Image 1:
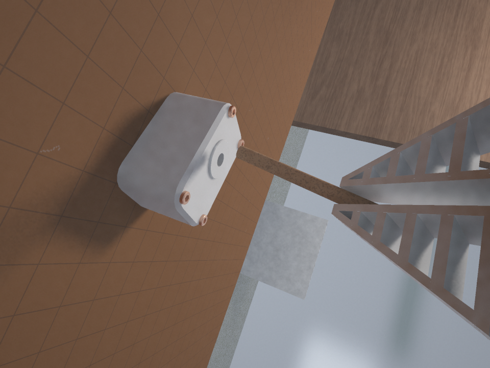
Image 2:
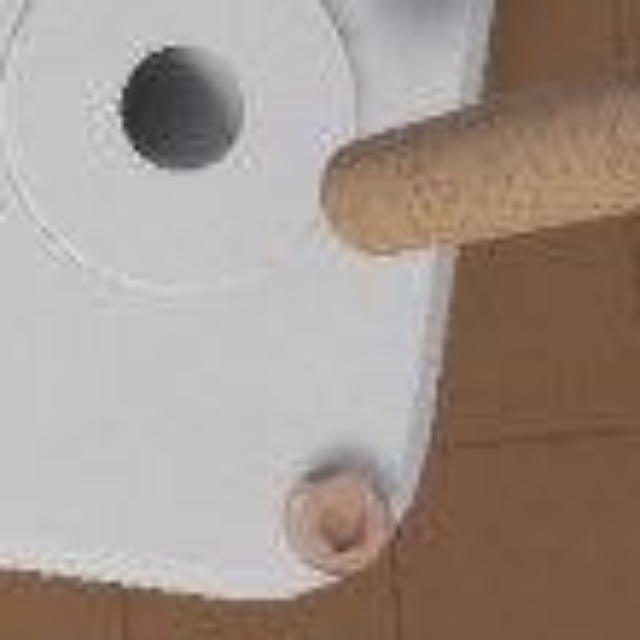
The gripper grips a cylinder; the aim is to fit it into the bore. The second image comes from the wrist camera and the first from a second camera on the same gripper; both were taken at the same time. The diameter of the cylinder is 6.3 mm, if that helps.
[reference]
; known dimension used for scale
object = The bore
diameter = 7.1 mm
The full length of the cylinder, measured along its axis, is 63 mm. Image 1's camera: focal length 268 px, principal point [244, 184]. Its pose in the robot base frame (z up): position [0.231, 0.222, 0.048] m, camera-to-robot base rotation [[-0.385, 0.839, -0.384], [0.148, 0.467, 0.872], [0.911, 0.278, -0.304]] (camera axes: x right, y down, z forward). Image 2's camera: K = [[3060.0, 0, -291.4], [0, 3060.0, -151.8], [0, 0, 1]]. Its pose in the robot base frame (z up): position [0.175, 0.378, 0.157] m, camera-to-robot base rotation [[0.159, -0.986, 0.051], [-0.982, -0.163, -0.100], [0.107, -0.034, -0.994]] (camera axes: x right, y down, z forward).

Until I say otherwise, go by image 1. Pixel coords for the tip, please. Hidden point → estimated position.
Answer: [239, 151]
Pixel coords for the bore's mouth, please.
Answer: [220, 159]
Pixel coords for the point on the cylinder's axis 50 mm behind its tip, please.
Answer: [342, 197]
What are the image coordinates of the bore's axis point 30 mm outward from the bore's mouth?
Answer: [276, 176]
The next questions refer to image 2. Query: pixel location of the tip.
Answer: [377, 196]
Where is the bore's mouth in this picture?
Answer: [182, 108]
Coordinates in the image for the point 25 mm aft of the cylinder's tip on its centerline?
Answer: [578, 147]
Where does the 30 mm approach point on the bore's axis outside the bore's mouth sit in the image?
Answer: [355, 141]
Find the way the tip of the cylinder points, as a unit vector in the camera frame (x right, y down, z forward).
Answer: [-0.14, 0.19, 0.97]
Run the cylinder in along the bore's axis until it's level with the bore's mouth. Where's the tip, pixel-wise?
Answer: [313, 180]
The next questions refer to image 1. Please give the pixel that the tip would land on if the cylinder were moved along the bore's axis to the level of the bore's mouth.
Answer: [219, 146]
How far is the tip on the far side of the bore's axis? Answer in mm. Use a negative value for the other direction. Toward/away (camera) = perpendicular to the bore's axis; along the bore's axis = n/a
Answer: -5.6
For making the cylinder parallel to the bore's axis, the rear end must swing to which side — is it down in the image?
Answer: no
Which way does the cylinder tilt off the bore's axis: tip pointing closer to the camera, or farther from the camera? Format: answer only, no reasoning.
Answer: farther
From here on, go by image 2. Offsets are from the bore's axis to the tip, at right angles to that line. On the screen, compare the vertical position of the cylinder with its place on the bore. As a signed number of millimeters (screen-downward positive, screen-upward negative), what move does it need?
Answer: -2.3 mm
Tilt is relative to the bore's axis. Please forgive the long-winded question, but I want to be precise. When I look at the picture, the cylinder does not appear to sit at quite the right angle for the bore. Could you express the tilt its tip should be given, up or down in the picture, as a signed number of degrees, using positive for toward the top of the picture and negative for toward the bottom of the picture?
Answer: +10°
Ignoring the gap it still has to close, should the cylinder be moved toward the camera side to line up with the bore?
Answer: Yes
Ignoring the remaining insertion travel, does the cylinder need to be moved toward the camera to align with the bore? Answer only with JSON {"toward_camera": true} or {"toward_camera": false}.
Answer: {"toward_camera": true}
